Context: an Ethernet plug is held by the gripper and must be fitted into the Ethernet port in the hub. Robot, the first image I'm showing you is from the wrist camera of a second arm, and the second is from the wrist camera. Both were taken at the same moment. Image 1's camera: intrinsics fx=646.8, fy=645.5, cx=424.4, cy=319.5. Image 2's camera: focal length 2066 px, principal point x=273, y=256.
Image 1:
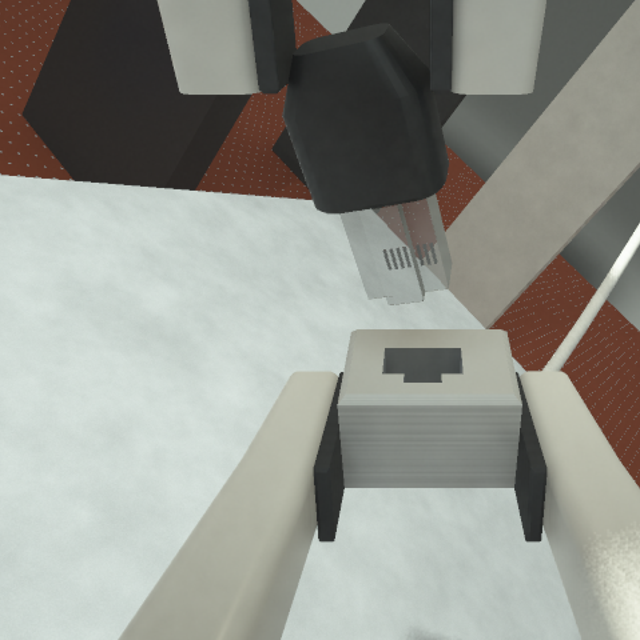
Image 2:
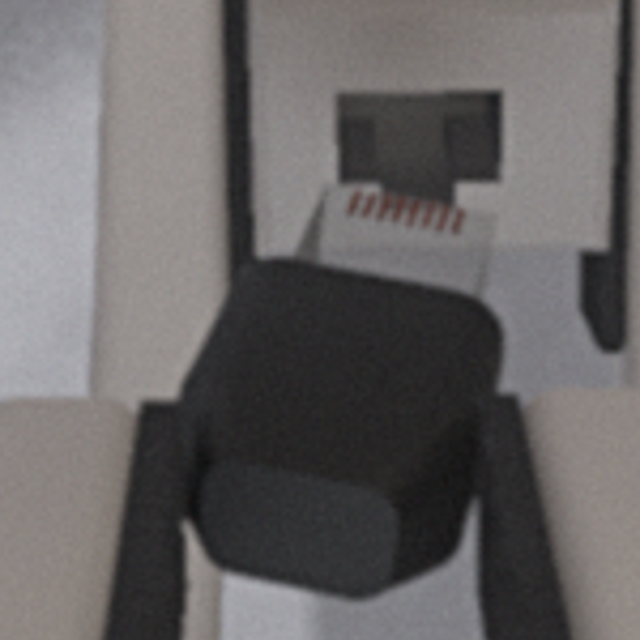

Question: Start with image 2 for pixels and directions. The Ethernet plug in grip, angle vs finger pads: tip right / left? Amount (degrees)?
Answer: right, 13°

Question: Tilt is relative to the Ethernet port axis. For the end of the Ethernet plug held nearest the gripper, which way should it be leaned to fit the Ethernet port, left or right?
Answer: right

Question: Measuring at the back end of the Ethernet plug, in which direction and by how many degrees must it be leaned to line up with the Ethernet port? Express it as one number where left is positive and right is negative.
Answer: -13°

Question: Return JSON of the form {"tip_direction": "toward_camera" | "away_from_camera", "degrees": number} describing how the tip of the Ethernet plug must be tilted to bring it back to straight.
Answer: {"tip_direction": "away_from_camera", "degrees": 4}

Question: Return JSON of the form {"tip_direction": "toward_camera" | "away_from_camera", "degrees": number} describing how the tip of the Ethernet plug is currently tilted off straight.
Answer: {"tip_direction": "toward_camera", "degrees": 4}

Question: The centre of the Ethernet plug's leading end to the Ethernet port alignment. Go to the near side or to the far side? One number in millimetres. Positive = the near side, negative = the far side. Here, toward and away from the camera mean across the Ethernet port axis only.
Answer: 1.5

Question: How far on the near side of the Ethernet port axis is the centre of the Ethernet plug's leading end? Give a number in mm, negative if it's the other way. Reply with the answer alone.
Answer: -1.5

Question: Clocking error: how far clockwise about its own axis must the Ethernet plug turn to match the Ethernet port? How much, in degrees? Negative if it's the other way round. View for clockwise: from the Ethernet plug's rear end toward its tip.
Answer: -7

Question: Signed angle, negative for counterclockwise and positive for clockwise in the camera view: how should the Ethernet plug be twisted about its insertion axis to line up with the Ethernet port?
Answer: -7°
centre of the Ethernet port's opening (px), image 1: x=422, y=360
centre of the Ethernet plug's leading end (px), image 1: x=411, y=282
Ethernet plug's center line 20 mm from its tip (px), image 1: x=373, y=151
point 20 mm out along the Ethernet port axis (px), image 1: x=422, y=243
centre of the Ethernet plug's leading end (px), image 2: x=406, y=238
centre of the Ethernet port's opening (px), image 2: x=419, y=138
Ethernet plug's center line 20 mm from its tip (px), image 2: x=347, y=397
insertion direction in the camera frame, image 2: [0.01, -0.40, 0.92]
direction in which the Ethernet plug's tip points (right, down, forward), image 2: [0.23, -0.48, 0.85]
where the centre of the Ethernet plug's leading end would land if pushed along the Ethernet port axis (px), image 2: x=397, y=160
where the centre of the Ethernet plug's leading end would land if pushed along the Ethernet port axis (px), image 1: x=412, y=366

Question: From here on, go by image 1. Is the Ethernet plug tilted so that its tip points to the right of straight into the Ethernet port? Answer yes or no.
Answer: yes

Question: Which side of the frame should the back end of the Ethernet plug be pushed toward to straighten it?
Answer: Right
